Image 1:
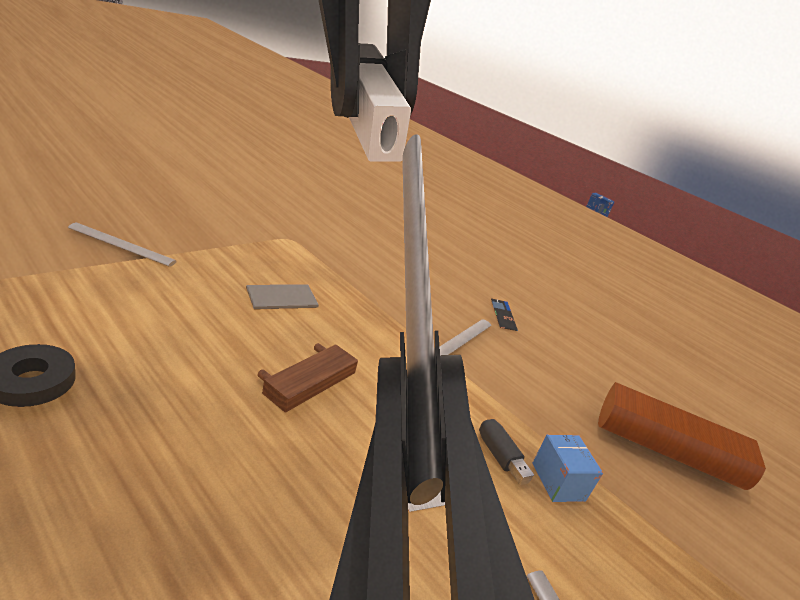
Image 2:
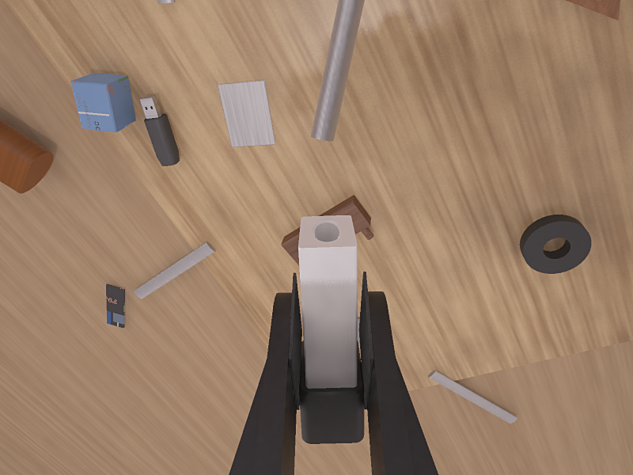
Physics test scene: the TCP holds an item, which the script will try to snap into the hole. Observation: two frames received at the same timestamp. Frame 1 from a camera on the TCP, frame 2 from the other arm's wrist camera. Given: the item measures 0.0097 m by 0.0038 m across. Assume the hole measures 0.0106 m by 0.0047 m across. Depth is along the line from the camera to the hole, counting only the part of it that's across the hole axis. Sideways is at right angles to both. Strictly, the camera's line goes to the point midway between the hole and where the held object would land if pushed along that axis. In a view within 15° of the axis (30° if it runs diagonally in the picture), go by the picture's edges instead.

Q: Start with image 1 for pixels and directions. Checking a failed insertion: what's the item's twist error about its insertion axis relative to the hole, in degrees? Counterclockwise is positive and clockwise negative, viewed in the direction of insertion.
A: -7°
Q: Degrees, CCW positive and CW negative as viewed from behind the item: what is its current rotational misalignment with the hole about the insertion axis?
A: -7°
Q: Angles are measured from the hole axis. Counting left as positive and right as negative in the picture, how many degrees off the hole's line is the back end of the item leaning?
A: 15°
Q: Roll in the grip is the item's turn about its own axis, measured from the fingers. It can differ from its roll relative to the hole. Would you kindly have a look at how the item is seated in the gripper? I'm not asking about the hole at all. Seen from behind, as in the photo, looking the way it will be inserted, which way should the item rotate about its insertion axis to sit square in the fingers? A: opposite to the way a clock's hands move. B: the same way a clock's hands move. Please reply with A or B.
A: A
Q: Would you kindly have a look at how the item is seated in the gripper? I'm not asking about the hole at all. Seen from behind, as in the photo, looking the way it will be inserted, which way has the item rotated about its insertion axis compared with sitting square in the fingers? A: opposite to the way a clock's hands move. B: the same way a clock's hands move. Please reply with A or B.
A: B
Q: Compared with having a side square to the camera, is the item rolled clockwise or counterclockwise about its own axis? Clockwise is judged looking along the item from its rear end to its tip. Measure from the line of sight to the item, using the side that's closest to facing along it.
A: Clockwise
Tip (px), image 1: (411, 151)
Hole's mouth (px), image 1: (389, 134)
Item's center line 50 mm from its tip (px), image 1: (417, 300)
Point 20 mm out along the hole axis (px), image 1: (409, 171)
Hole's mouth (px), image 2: (326, 230)
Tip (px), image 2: (322, 138)
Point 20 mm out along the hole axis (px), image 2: (323, 123)
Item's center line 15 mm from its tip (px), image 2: (342, 42)
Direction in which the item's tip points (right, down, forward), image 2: [-0.21, 0.94, 0.27]
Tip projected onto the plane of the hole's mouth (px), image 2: (325, 239)
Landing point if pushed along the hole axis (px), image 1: (392, 118)
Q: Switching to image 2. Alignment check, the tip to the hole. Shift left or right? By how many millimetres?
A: Right, 0.3 mm
